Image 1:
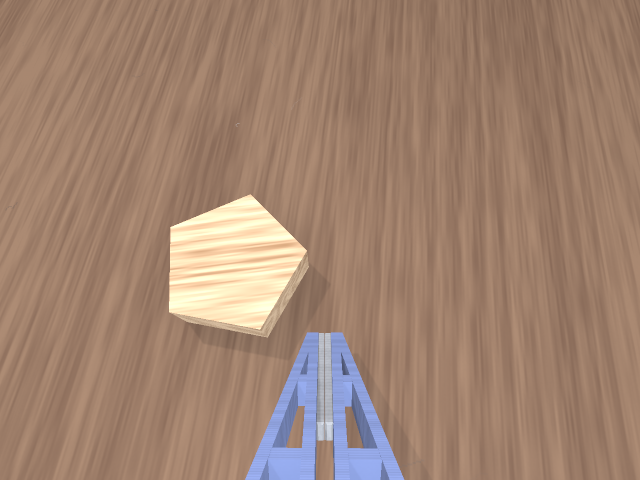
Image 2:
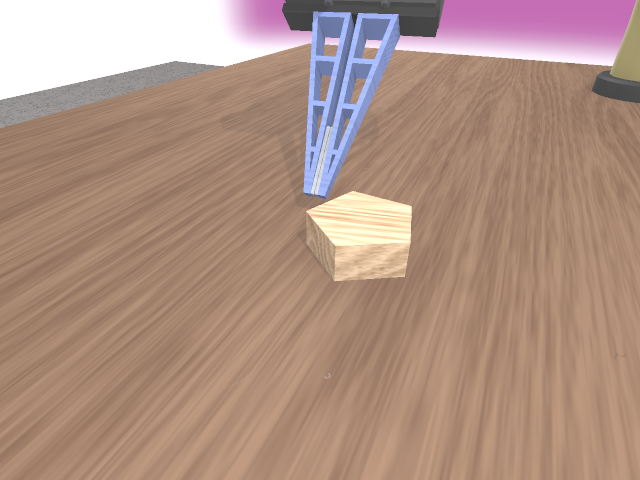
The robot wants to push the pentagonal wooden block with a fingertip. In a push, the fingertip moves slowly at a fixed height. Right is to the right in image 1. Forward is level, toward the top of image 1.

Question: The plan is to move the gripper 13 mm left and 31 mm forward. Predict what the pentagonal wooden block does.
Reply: It slides, and turns counterclockwise by about 20° (seen from above).

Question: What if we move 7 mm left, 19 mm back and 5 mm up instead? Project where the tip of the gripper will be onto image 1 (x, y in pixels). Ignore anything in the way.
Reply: (305, 395)

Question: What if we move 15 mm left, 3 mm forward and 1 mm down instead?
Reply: (284, 331)

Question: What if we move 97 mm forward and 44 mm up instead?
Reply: (323, 40)
